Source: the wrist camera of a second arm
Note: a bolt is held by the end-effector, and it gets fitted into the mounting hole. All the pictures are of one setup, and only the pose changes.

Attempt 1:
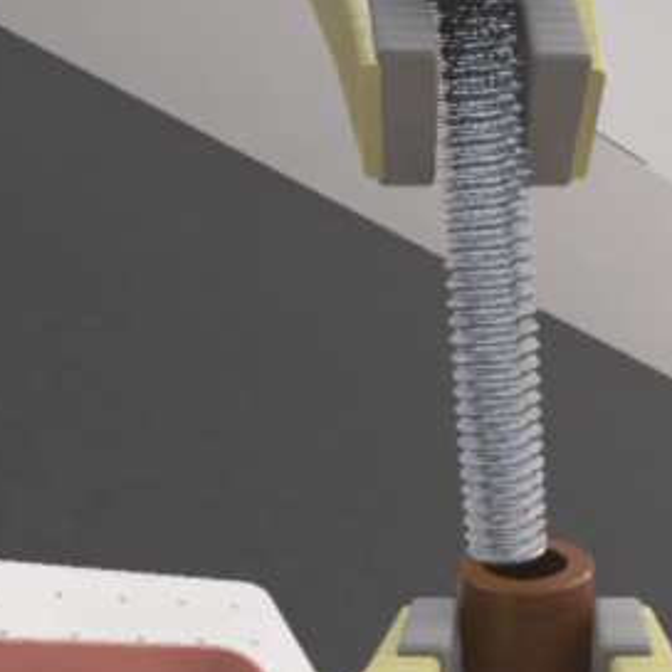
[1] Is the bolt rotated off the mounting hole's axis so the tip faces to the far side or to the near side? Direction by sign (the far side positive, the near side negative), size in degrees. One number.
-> 0
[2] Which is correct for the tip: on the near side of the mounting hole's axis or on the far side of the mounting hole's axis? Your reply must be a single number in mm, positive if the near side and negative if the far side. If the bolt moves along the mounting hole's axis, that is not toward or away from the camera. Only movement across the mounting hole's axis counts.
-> -3.5
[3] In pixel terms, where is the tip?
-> (506, 550)

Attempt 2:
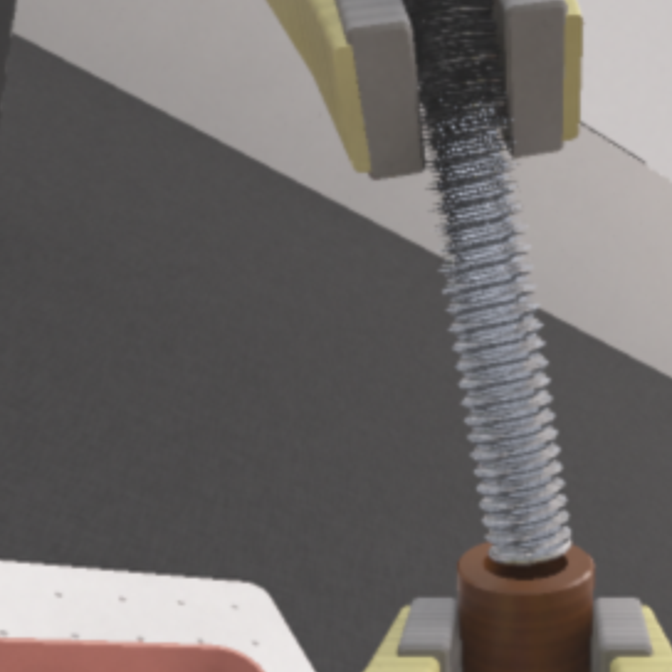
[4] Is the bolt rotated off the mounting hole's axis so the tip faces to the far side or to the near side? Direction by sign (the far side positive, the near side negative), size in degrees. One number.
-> -4
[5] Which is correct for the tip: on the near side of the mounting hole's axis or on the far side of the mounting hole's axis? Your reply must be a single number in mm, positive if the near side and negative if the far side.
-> 4.3
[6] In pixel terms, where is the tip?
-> (530, 550)

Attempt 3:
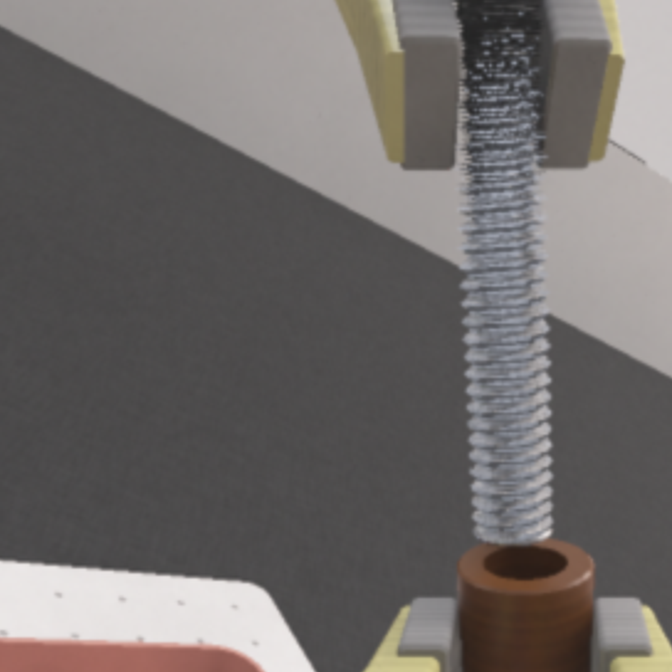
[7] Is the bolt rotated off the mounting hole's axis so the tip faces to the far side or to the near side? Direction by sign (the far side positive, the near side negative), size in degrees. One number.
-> -1
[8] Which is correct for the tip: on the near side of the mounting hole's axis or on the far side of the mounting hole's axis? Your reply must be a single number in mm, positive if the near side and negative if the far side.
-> -6.3
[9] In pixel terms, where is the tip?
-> (513, 534)

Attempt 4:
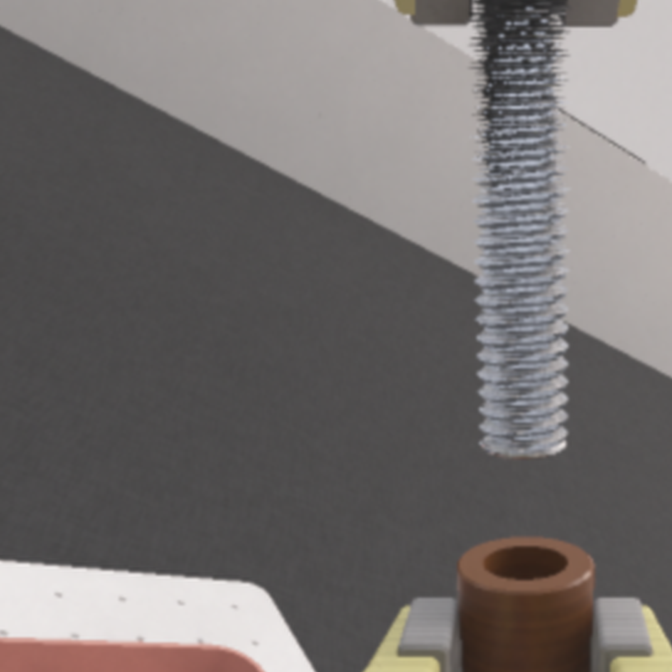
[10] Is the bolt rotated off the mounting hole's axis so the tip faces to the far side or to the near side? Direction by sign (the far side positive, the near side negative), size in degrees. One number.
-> 0
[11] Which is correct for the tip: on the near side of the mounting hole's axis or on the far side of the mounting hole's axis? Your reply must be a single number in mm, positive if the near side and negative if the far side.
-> 0.0
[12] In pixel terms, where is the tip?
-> (523, 446)

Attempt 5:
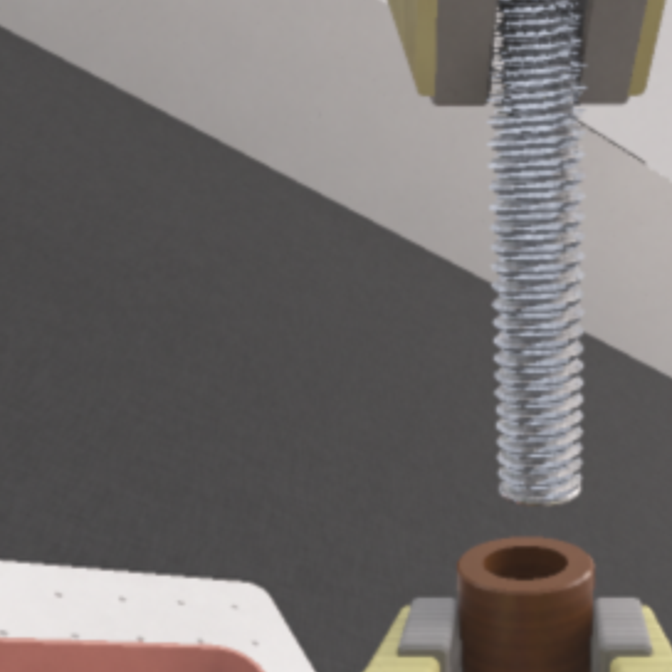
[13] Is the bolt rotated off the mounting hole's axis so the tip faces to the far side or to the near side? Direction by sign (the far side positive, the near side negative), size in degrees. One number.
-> 4
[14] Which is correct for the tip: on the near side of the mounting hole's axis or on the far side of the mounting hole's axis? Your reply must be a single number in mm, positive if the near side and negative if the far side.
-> -3.6
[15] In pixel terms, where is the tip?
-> (540, 491)

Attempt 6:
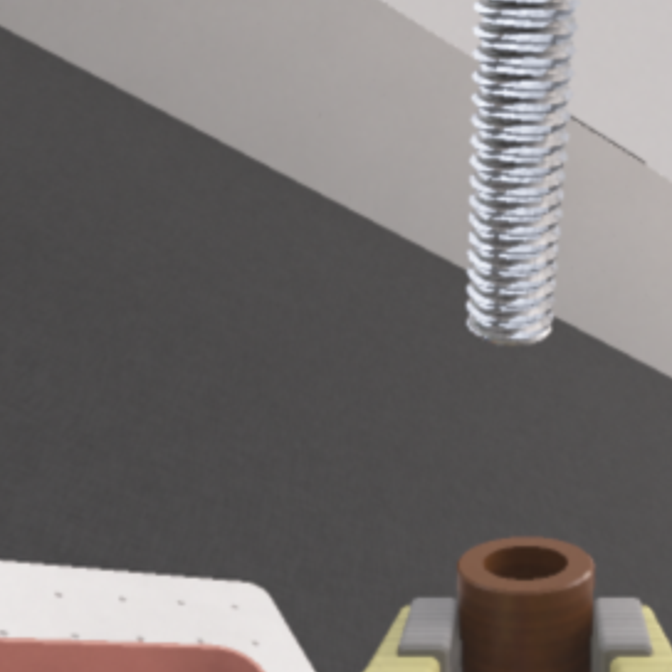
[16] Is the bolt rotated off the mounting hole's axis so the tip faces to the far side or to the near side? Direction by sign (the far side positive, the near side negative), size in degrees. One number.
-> 15
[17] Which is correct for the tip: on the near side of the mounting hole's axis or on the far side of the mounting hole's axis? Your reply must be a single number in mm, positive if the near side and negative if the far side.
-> -10.1
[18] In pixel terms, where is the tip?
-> (509, 327)

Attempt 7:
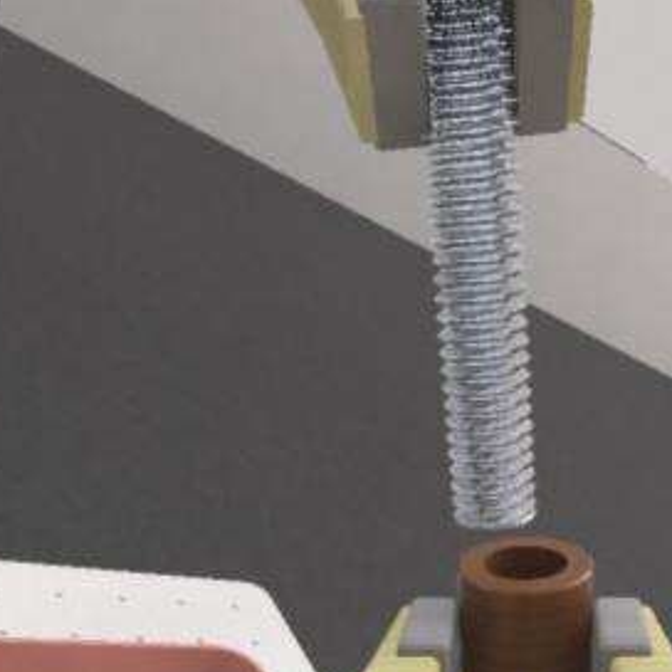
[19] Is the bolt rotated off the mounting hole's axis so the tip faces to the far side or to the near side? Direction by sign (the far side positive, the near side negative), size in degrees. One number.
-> 2
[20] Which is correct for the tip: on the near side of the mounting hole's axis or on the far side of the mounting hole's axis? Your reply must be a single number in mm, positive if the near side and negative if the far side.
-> -3.5
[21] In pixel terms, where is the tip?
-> (495, 516)

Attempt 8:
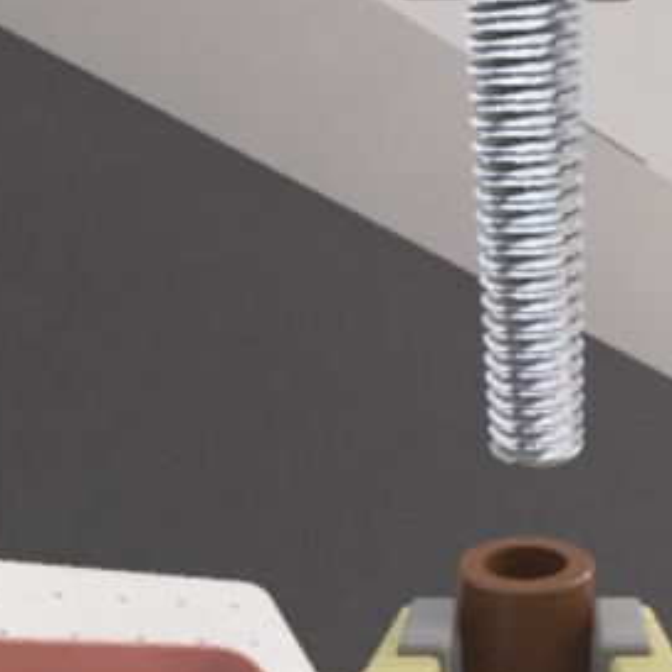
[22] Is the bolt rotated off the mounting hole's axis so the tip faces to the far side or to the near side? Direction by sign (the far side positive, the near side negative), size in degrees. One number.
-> 11
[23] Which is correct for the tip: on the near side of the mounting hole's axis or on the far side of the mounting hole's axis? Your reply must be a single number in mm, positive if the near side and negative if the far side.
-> 8.4
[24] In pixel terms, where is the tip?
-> (536, 447)
